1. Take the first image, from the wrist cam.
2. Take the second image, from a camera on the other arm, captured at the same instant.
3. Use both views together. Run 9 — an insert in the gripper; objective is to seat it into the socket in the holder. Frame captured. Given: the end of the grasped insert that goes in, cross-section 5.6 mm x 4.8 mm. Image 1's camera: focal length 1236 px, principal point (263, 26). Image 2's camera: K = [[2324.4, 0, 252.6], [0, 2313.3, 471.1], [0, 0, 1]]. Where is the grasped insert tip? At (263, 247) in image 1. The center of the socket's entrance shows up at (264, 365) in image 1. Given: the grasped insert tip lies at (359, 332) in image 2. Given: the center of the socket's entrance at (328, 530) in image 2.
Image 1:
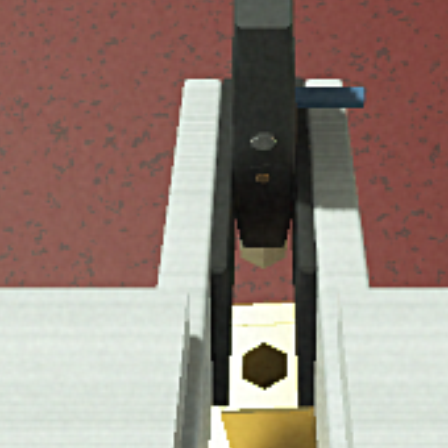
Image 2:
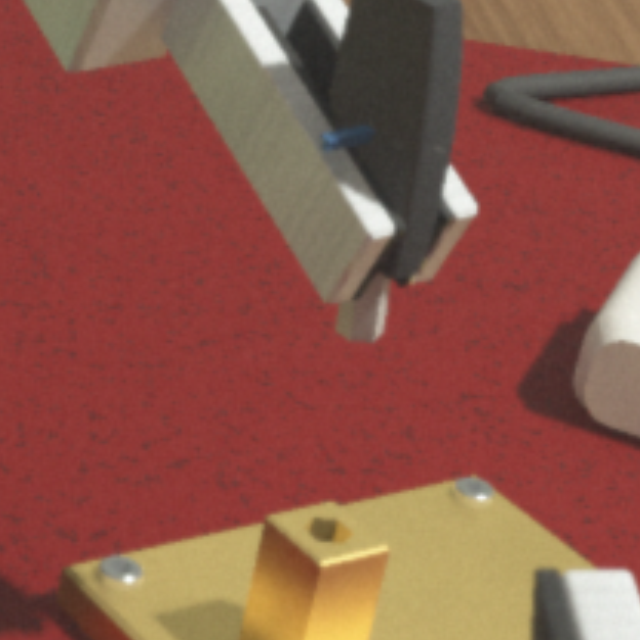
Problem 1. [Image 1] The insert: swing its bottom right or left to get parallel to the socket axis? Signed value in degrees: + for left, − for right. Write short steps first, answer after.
Bottom at (263, 247)
30 mm back along its center line: (263, 70)
If it were straight, that would be at (232, 72)
The difference has a component of 30.8 px right
At about 11.37 px/mm, that's 30.8 / 11.37 = 2.7 mm
Its tail end leans asin(2.7 / 30) = 5° that way, so its bottom points left
=> -5
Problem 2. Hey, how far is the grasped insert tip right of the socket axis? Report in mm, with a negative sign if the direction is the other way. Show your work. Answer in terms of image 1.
Bottom at (263, 247), socket at (264, 365)
Gap along the axis ≈ 28.2 mm
Pushed straight in, it lands at (284, 363)
Its miss has a component of 20.1 px right
Scale that way ≈ 8.1 px/mm
Offset = 20.1 / 8.1 = 2.5 mm
=> 2.5
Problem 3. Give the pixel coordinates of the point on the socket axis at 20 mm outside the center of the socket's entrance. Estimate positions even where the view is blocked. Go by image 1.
(248, 286)
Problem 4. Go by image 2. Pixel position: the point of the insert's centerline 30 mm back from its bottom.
(394, 95)
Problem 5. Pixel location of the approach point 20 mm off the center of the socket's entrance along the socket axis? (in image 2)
(360, 389)
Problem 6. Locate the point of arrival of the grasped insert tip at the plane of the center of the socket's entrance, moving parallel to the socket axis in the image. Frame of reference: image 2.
(313, 534)
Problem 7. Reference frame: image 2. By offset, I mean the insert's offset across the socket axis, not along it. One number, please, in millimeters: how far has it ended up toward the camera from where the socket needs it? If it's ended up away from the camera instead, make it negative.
+1.8 mm
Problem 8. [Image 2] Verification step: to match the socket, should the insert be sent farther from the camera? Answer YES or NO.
YES
